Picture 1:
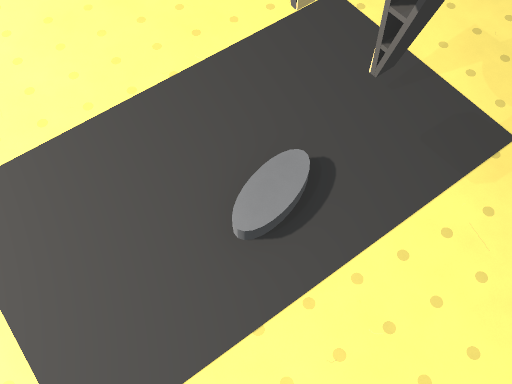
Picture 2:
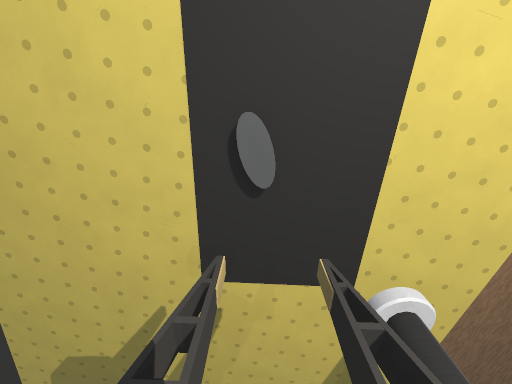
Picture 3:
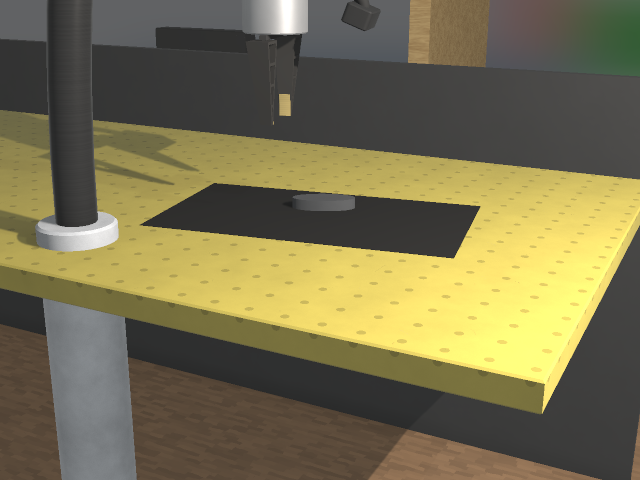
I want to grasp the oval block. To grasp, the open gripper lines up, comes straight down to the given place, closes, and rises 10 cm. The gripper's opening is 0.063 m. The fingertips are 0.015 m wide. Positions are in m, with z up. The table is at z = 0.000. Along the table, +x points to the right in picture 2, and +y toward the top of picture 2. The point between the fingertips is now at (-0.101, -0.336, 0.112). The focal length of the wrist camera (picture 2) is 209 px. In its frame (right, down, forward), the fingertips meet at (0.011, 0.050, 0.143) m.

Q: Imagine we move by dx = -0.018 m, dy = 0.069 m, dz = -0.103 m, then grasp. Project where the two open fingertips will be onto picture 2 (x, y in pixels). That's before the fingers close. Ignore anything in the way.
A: (220, 140) and (282, 142)

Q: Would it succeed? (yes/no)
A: yes
